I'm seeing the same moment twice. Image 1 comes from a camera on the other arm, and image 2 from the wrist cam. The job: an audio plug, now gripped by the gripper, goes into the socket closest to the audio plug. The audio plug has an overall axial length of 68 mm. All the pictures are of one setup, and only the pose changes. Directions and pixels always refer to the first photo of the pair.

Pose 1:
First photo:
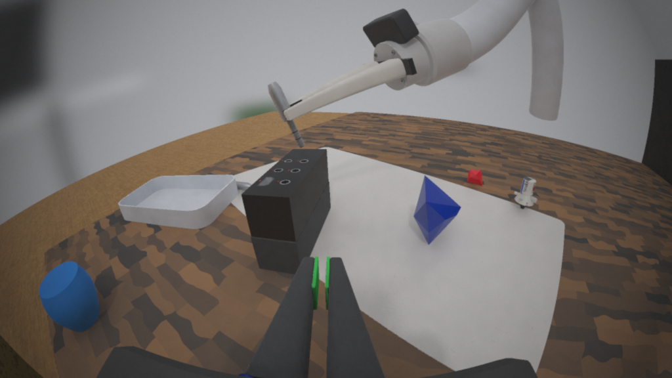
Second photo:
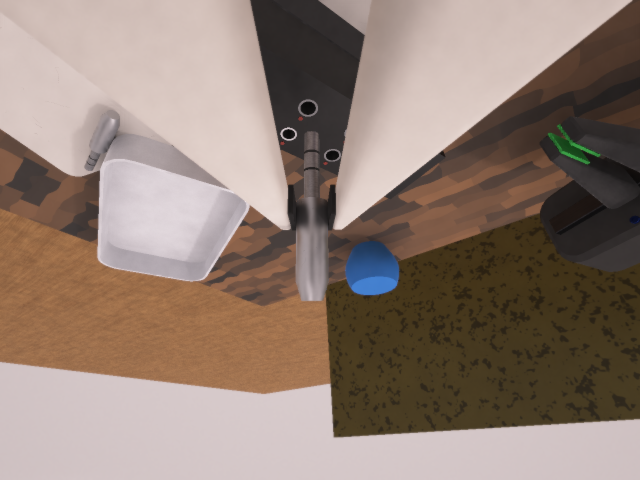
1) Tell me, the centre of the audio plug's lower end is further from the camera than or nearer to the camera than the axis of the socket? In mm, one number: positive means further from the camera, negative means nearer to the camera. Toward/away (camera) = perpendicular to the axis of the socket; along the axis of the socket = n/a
-1.2
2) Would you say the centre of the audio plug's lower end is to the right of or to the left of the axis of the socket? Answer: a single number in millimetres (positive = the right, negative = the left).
-0.4

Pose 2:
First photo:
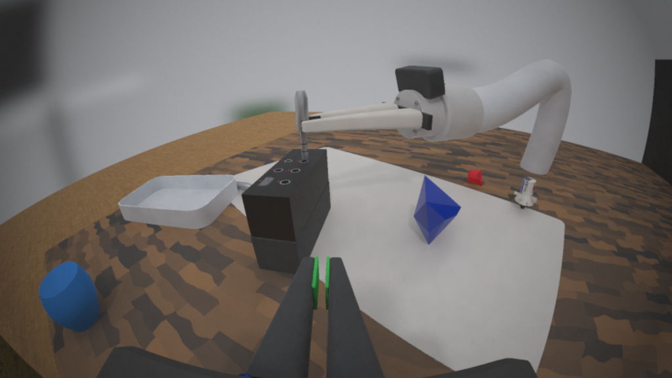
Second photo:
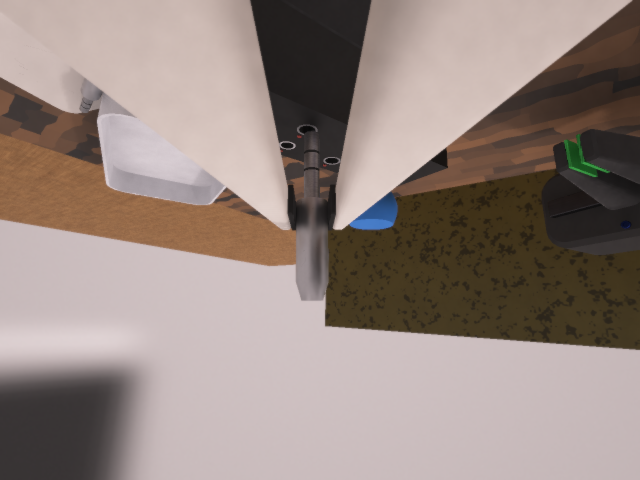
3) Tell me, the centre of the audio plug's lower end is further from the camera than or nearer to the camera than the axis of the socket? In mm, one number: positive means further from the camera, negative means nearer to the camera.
-1.6
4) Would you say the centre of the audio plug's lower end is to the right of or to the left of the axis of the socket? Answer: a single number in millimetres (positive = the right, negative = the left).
1.3

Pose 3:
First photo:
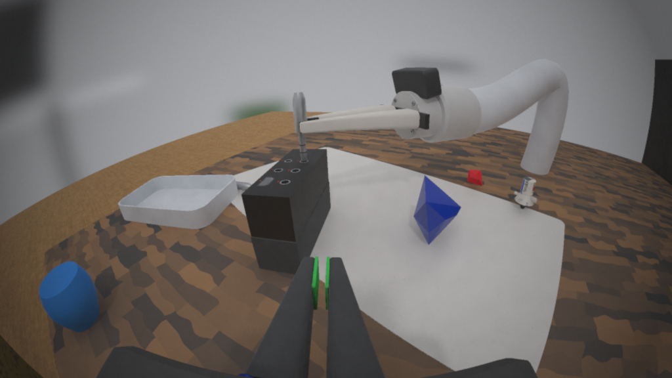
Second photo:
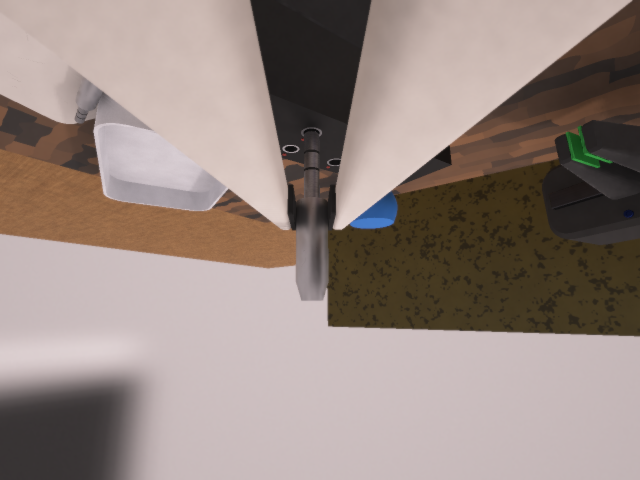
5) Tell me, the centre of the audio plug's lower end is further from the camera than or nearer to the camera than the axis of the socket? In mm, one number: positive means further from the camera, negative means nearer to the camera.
0.0
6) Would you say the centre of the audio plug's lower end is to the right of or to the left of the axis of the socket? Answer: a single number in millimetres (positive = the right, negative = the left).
0.0

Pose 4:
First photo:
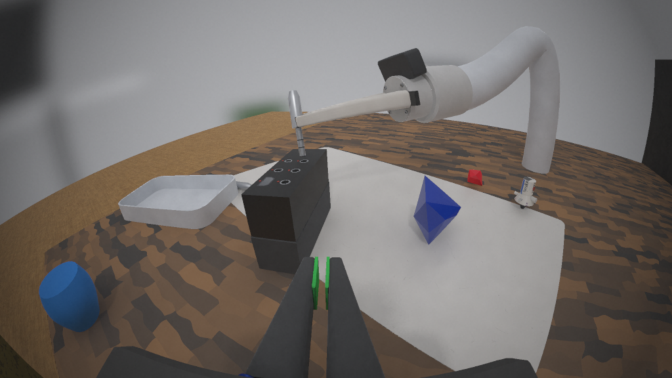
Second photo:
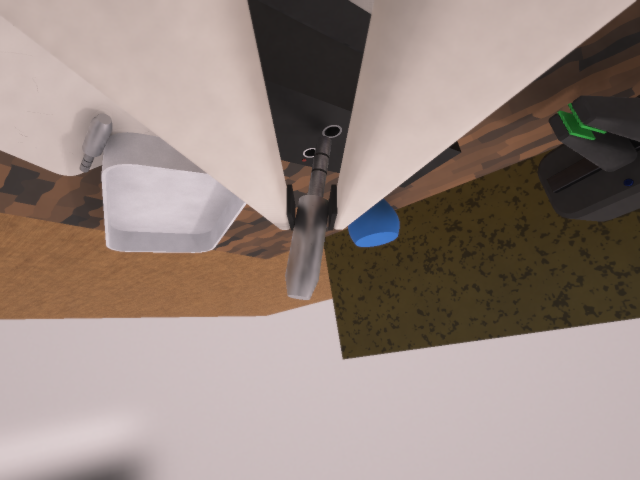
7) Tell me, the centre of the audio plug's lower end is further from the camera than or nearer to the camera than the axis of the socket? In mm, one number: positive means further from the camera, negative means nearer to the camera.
3.8
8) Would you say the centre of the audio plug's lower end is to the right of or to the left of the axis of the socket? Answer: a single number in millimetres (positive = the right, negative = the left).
-0.7

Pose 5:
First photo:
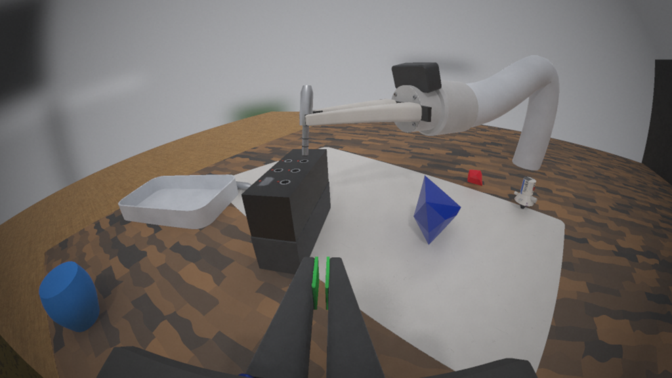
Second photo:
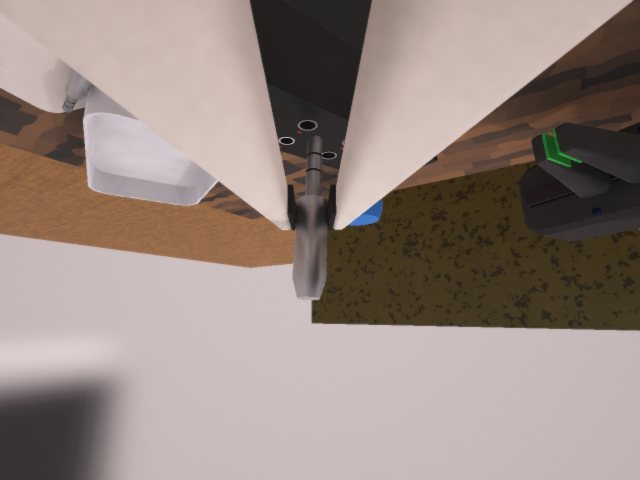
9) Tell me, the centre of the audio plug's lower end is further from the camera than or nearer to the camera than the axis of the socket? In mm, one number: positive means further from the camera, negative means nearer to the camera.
-2.9
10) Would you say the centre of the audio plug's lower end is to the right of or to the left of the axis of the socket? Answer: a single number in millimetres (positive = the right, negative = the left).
1.5

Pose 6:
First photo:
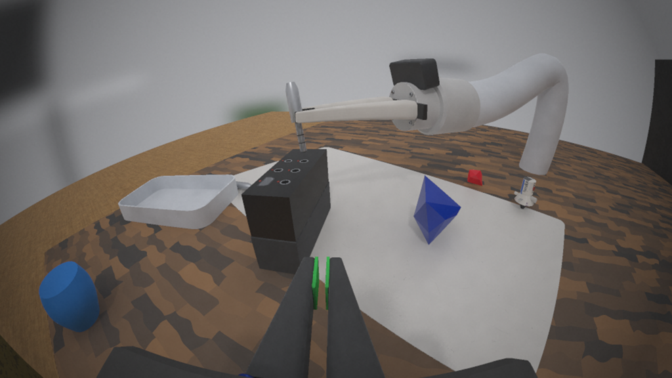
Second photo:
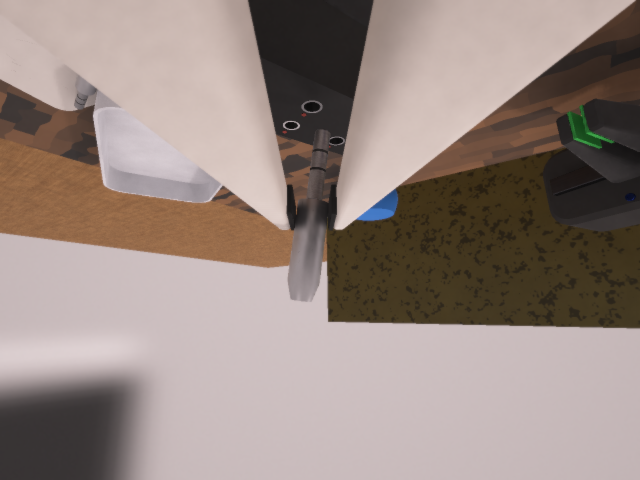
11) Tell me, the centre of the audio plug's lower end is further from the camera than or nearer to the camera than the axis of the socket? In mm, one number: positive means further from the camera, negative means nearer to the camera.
-4.4
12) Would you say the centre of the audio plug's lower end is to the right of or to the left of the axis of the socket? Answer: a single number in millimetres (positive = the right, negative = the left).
0.6
